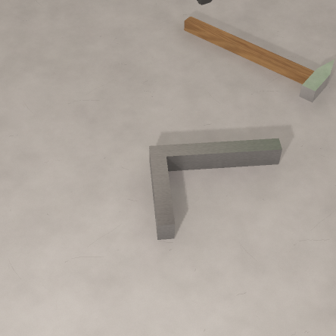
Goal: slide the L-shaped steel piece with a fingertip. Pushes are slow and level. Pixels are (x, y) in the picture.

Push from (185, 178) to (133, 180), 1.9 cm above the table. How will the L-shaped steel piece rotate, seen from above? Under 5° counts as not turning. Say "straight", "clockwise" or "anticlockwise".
clockwise
